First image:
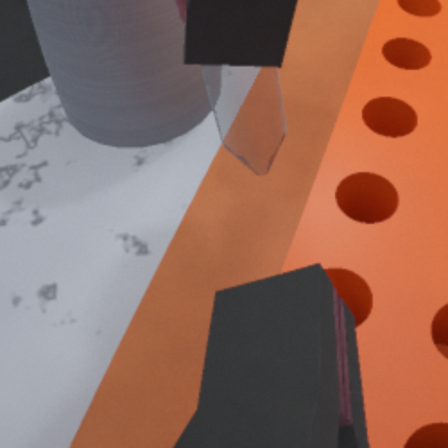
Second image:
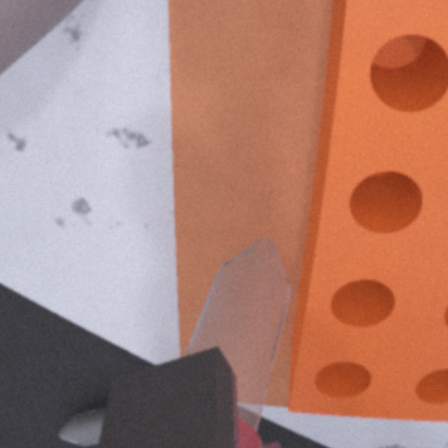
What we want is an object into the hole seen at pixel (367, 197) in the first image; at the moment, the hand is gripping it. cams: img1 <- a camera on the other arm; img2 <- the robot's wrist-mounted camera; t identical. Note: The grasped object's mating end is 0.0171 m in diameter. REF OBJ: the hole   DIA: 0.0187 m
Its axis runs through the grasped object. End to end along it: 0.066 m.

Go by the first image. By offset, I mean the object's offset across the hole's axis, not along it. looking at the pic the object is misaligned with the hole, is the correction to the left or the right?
to the right
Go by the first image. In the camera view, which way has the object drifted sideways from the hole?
To the left
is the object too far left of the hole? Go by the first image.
yes
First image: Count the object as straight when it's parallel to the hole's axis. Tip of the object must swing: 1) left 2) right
1
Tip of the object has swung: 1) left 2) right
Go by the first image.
2
